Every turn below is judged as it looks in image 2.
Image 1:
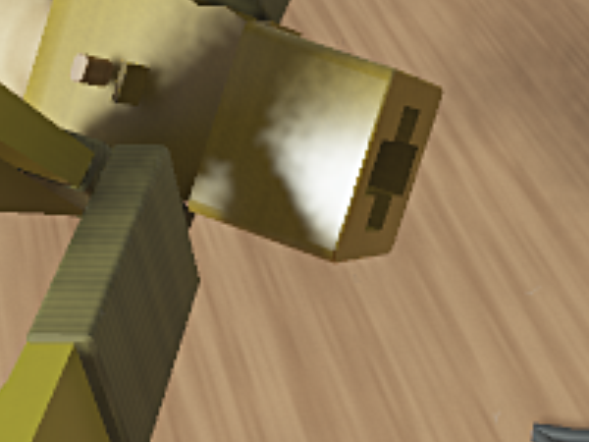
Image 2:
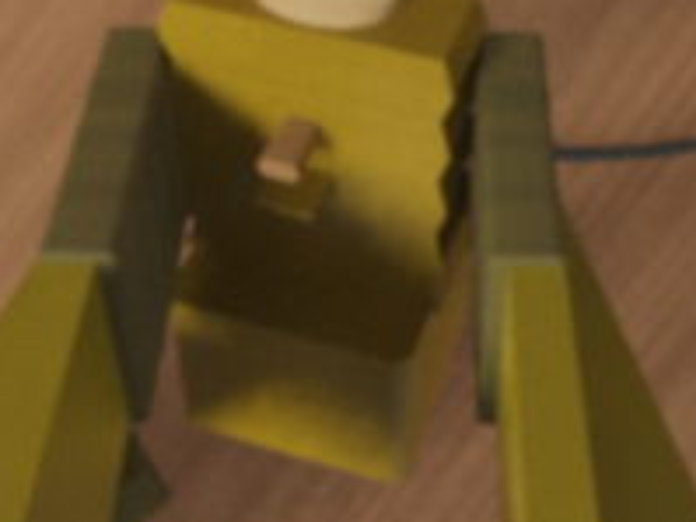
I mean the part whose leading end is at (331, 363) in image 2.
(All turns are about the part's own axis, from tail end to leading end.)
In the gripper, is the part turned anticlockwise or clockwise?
Clockwise
